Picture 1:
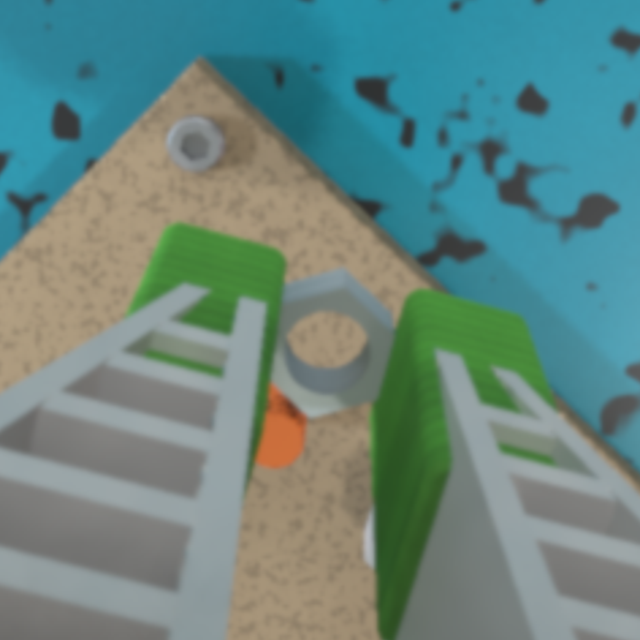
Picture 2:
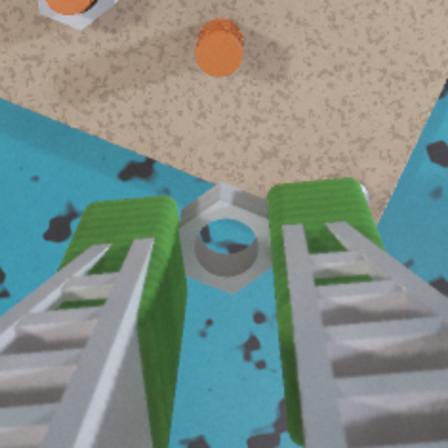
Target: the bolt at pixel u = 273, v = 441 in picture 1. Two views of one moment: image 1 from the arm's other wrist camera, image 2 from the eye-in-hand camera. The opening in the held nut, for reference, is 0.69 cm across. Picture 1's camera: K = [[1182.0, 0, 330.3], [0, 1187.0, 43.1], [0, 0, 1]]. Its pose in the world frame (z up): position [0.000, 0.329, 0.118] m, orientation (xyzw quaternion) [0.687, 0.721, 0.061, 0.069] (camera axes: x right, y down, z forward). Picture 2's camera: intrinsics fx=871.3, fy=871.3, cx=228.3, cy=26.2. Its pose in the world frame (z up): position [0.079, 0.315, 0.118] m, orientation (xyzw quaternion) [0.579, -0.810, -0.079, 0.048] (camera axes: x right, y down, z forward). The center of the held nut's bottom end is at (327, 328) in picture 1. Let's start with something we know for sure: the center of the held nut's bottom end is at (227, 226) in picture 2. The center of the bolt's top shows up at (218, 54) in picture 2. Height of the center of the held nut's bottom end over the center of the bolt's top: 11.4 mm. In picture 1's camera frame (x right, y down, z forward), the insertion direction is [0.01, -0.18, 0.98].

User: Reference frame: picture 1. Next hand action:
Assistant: Tilt the held nut's back end 3° away from the camera, pivoting on its leading end. Move the held nut 4 mm left and 17 mm away from the camera. Then push it straight on.
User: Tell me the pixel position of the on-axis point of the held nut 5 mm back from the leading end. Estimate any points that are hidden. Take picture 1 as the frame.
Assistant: (327, 352)
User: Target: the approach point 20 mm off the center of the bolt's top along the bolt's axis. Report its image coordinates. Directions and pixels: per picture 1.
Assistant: (258, 572)
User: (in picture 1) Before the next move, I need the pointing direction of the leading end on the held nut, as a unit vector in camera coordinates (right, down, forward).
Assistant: [-0.01, -0.14, 0.99]
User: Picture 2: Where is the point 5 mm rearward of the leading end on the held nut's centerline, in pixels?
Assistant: (226, 247)
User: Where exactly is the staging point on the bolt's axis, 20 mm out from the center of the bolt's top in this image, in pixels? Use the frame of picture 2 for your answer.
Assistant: (213, 97)
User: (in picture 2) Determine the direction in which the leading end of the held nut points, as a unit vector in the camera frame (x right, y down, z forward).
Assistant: [0.02, -0.23, 0.97]
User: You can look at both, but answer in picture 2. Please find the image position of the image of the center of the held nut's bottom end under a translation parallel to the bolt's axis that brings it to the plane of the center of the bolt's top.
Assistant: (228, 189)
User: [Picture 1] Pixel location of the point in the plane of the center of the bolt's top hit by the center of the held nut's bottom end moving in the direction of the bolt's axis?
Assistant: (329, 277)
